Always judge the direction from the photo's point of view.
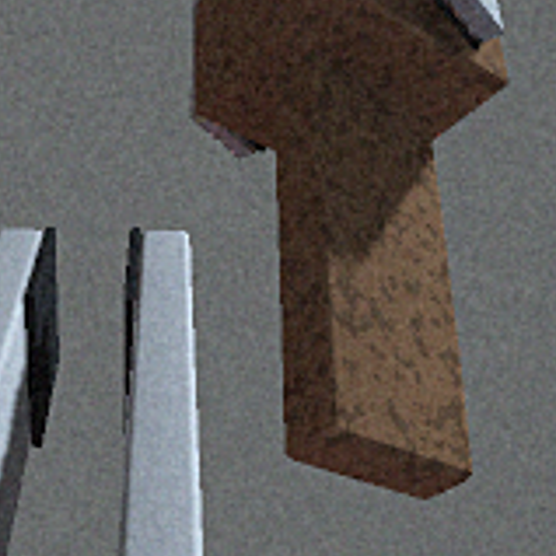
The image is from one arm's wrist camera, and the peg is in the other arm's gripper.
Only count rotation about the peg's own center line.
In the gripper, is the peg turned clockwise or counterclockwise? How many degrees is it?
16 deg counterclockwise

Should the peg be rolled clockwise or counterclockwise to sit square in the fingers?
Clockwise
